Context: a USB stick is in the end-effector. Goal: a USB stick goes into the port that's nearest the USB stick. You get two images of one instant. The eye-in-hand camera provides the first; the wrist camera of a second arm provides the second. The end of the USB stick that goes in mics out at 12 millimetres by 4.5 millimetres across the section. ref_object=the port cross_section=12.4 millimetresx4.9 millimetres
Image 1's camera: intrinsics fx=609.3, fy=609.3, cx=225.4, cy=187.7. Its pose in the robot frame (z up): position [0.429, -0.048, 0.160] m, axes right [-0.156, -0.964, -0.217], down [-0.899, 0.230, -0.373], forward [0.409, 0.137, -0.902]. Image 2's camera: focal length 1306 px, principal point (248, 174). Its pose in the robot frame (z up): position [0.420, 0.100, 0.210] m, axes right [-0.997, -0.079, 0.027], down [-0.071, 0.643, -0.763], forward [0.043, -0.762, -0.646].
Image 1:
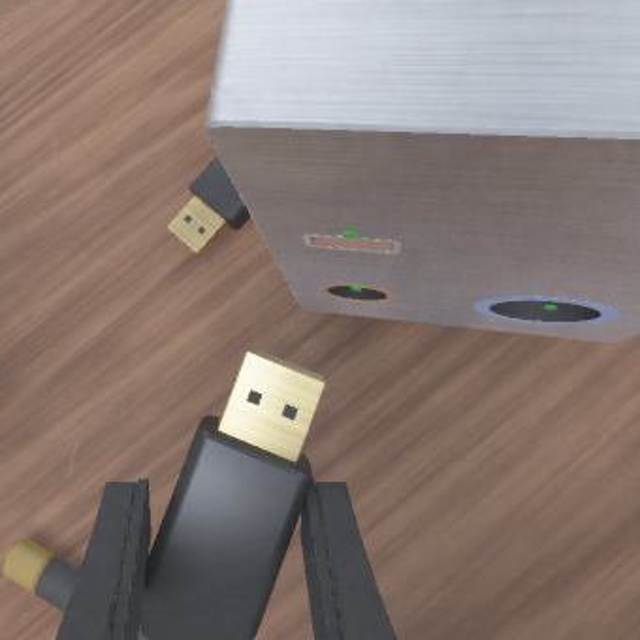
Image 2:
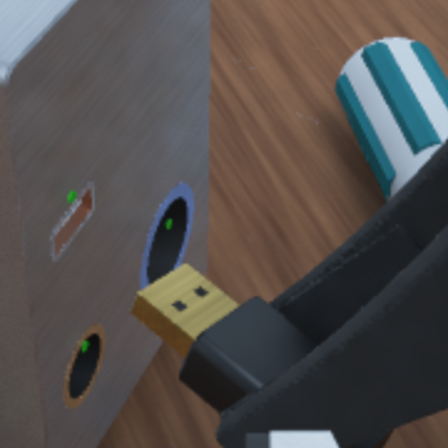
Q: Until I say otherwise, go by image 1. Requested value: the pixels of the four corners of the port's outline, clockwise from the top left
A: (309, 236), (394, 242), (393, 252), (312, 245)
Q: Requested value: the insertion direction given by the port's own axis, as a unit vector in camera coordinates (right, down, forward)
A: [0.15, -0.93, 0.35]
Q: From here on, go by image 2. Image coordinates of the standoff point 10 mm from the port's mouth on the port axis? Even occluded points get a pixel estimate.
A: (129, 238)
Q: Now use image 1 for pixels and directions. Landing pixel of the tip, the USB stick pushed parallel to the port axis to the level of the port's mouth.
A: (299, 239)
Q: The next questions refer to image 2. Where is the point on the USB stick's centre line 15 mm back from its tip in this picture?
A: (232, 347)
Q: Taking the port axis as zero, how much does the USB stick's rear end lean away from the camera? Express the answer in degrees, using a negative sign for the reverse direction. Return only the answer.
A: -2.1
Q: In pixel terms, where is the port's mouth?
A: (73, 221)
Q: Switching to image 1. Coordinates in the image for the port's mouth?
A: (351, 244)
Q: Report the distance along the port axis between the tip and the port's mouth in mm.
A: 18.7 mm
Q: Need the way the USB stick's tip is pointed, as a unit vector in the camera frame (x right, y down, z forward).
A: [0.36, -0.93, 0.07]
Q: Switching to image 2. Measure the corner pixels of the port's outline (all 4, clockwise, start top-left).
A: (90, 186), (91, 209), (55, 257), (53, 234)
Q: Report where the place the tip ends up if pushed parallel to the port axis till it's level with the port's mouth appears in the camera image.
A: (48, 252)
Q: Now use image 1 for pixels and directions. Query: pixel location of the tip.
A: (285, 363)
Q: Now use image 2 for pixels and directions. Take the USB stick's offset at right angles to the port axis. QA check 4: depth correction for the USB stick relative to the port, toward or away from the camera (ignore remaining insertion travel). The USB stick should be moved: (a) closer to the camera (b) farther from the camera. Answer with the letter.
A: b
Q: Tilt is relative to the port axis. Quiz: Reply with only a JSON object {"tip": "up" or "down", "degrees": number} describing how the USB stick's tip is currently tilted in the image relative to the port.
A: {"tip": "up", "degrees": 20.1}
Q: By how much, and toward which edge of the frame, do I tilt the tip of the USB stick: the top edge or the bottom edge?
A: 20.1° toward the bottom edge
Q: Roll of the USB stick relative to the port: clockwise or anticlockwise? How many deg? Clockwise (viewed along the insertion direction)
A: Clockwise, 12.6 degrees
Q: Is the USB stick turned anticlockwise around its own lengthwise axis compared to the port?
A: No
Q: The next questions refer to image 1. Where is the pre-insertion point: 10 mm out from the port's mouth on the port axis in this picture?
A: (346, 309)
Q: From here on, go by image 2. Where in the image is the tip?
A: (157, 286)
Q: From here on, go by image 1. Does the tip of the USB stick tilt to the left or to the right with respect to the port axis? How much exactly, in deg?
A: Right, 14.8 degrees
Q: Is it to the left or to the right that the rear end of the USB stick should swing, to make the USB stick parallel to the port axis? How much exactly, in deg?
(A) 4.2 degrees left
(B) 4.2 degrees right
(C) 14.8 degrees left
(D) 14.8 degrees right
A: D
